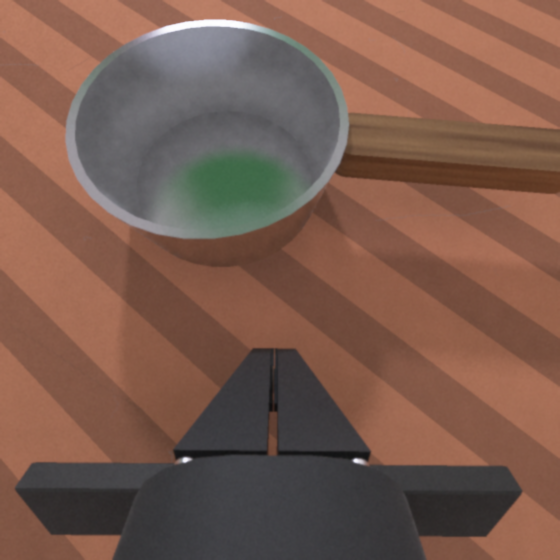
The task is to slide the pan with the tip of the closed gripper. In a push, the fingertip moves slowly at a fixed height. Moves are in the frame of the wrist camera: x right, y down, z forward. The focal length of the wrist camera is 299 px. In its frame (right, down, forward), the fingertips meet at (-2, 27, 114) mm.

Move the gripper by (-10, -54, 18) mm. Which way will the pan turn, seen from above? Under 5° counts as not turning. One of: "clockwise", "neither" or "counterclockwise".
neither

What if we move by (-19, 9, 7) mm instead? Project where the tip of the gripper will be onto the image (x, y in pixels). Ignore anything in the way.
(228, 369)

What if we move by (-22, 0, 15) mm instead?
(224, 343)

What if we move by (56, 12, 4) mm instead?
(417, 379)

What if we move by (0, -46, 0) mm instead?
(274, 232)
